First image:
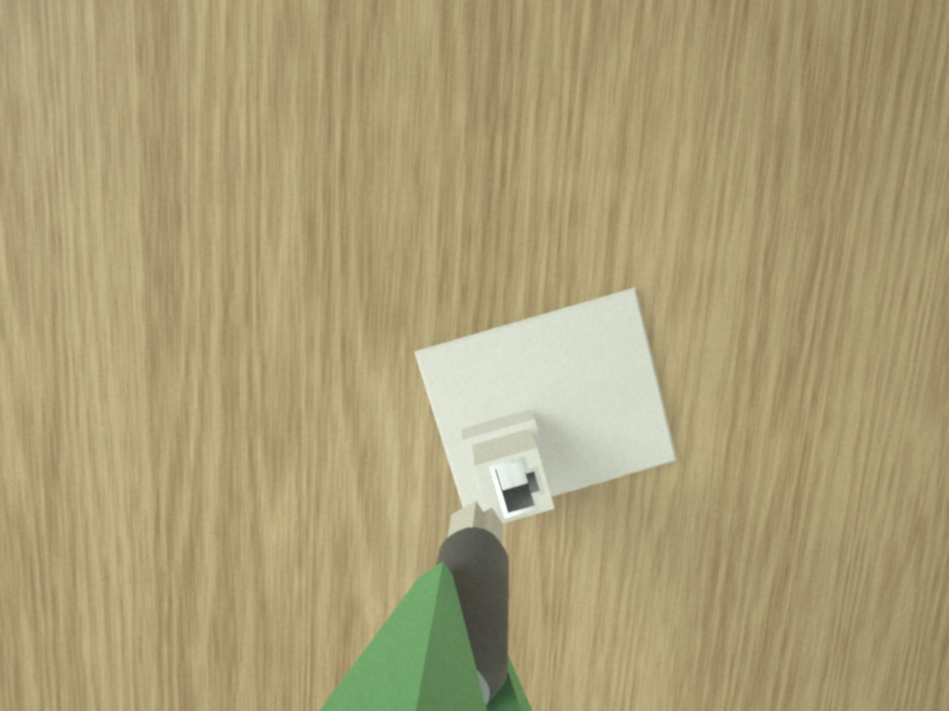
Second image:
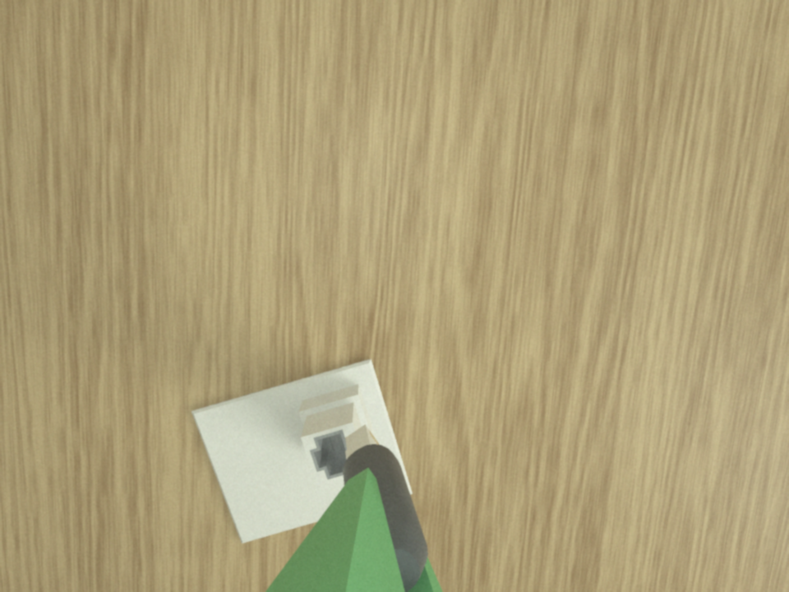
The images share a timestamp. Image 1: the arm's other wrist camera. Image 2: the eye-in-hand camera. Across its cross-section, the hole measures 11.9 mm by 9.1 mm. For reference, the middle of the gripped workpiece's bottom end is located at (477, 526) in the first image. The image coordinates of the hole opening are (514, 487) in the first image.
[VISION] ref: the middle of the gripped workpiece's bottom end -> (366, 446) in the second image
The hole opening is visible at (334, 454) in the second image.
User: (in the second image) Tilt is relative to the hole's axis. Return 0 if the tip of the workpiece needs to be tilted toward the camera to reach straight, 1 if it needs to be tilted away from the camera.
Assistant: 0
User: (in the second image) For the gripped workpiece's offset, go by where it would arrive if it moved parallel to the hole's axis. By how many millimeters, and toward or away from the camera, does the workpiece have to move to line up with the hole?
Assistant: 7.0 mm away from the camera.
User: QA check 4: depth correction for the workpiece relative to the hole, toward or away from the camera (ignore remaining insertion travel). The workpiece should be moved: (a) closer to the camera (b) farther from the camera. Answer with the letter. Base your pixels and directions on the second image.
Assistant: b
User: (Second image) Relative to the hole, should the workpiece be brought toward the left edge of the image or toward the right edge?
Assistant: It should be brought toward the left edge.
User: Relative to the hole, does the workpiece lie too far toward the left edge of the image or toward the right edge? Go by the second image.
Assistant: It lies too far toward the right edge.
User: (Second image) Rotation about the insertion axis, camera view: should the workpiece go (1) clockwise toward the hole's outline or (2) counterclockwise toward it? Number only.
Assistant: 1
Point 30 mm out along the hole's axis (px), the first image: (529, 543)
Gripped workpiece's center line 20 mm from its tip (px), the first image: (472, 571)
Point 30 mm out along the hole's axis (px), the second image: (327, 511)
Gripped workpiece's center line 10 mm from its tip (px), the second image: (370, 462)
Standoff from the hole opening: 8.1 mm
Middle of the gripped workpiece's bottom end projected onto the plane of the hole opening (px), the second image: (366, 434)
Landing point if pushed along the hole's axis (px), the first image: (475, 512)
